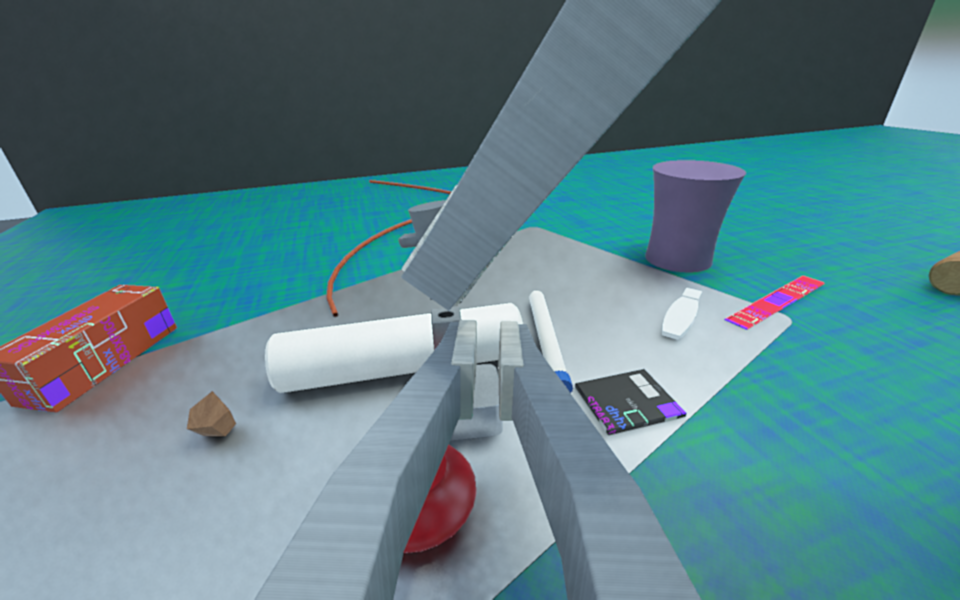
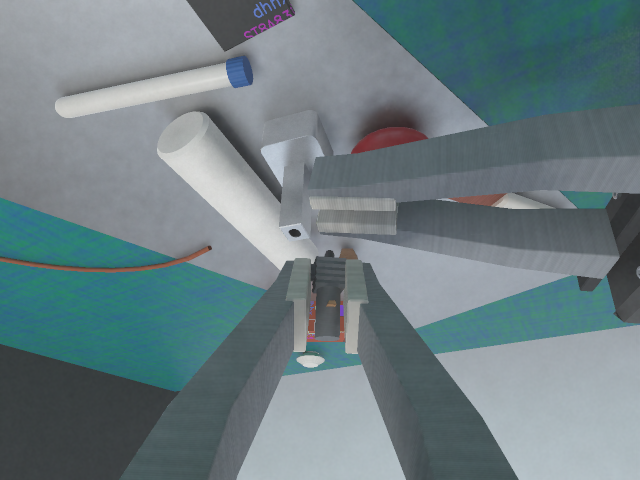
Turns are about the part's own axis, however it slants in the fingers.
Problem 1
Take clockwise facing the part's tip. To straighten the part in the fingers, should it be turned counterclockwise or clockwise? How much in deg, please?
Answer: clockwise, 7.7 deg
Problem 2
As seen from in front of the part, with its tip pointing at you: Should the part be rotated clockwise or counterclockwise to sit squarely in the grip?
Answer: clockwise
